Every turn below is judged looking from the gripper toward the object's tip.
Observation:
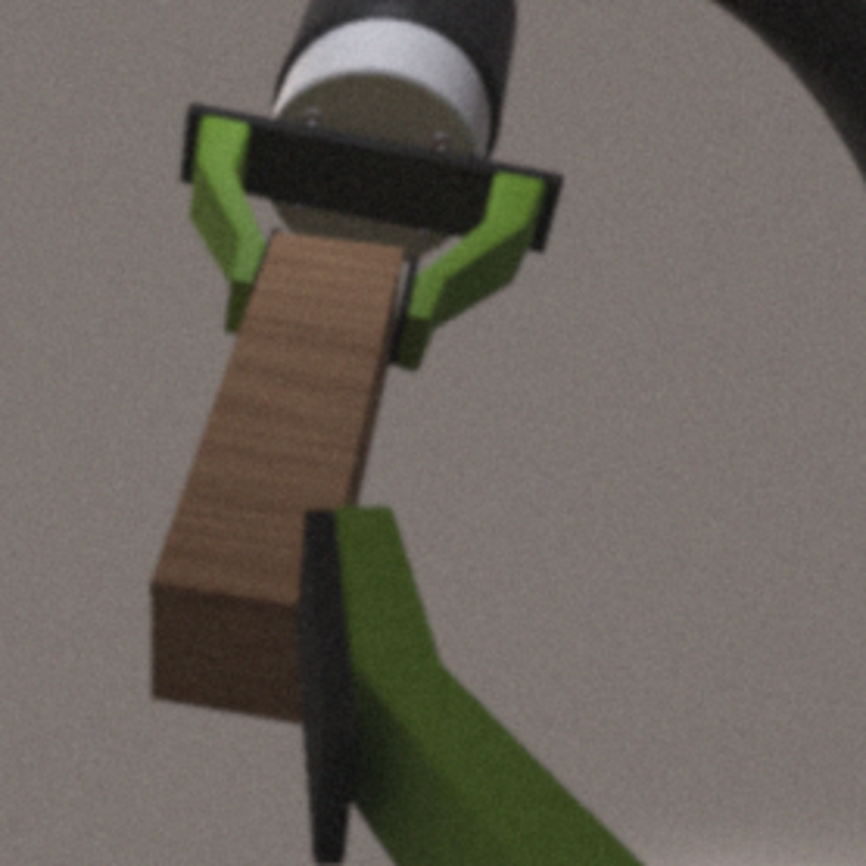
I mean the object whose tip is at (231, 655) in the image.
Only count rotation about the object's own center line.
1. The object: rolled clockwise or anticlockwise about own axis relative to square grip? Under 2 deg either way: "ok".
clockwise
